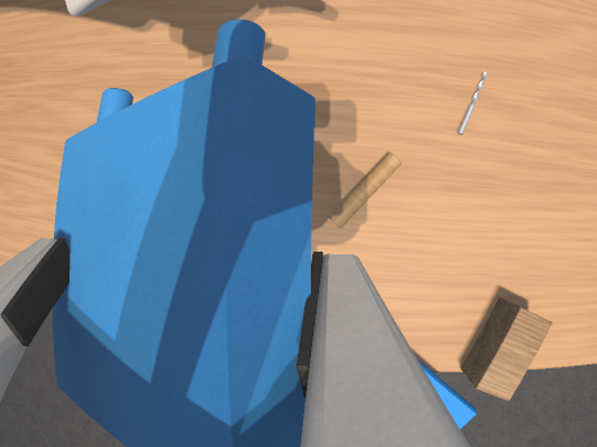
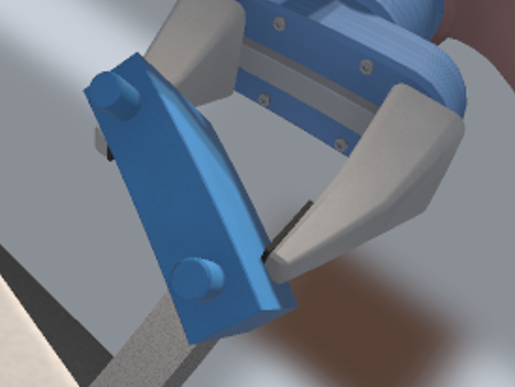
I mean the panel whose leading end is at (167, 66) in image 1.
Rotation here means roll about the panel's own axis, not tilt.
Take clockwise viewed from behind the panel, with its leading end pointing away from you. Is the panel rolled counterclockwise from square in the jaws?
yes
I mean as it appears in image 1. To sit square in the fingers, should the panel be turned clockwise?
yes
